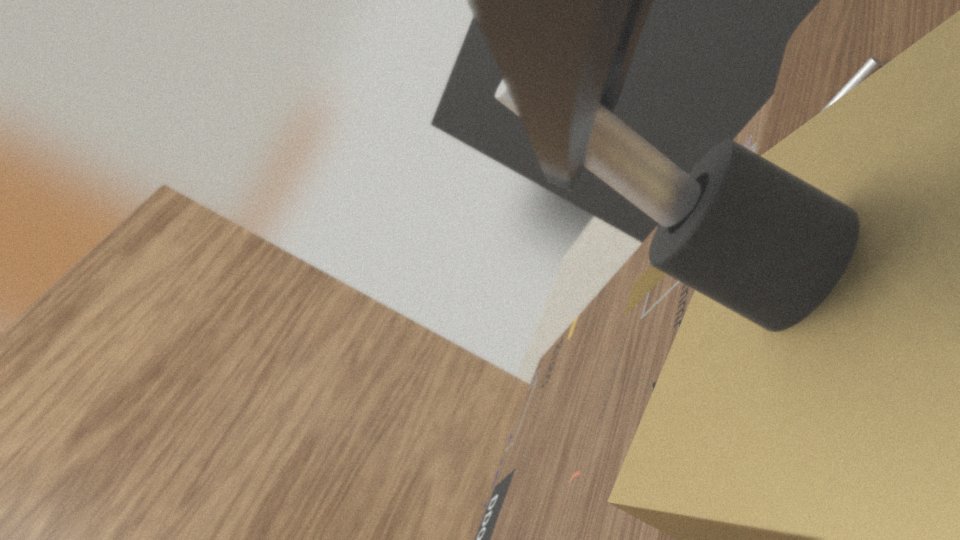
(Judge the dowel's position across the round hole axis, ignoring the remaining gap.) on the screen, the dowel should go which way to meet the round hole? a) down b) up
b
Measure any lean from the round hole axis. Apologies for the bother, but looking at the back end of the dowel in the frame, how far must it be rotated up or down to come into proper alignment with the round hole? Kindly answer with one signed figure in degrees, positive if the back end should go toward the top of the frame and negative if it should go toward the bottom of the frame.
-7.8°
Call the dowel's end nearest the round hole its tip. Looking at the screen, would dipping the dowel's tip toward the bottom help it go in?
No
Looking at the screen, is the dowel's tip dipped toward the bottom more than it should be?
Yes
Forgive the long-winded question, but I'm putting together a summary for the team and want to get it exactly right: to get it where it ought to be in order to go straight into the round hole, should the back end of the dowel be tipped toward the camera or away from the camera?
Away
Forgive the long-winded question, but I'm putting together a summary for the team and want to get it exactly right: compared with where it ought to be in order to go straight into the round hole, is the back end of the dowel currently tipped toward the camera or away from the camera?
Toward
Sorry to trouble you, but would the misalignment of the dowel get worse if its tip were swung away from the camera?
Yes
